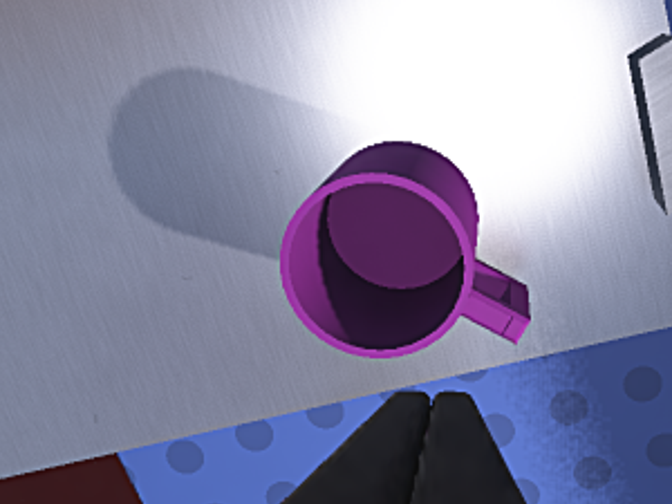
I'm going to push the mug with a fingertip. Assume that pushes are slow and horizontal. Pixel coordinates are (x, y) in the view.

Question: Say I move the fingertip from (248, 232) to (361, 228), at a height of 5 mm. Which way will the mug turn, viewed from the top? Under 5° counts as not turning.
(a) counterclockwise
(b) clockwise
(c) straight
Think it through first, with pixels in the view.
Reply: In the view, it goes mostly right.
The center of mass is at (404, 243). Projected to the push's height, it's at (410, 227).
The push's line passes through the center of mass.
Pushing right, through the center of mass, slides it with almost no turn.
Answer: c
